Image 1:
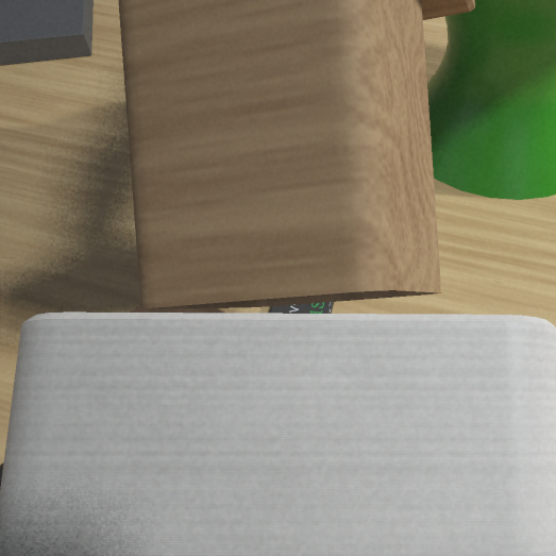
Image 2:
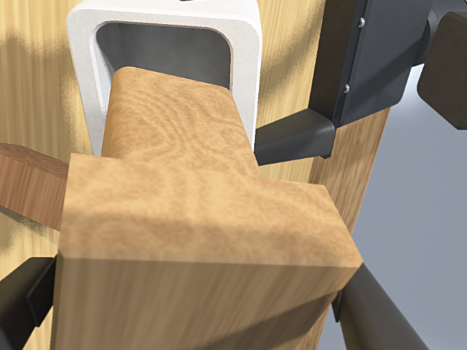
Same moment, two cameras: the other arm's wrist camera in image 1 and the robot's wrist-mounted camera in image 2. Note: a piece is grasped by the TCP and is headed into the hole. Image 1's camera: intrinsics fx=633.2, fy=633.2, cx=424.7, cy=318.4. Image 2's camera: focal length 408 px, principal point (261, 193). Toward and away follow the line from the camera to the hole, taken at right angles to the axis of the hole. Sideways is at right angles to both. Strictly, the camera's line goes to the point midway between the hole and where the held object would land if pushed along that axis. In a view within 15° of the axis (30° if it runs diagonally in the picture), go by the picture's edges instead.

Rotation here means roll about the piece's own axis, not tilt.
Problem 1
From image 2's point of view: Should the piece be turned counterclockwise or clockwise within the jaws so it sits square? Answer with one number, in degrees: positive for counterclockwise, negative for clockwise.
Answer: 21
